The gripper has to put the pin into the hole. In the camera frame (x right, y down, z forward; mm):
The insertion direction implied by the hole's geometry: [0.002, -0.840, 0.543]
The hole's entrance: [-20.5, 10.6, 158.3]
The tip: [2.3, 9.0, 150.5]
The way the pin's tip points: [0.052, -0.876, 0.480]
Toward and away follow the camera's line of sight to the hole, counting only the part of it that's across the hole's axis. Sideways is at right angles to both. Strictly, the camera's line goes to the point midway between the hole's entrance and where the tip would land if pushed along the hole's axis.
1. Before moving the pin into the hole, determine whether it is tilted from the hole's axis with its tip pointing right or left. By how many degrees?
2.6° right

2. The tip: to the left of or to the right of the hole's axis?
right

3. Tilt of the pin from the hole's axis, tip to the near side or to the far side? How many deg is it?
4.3° to the near side

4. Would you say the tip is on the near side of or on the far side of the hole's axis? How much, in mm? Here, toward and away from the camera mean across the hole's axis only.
8.9 mm to the near side
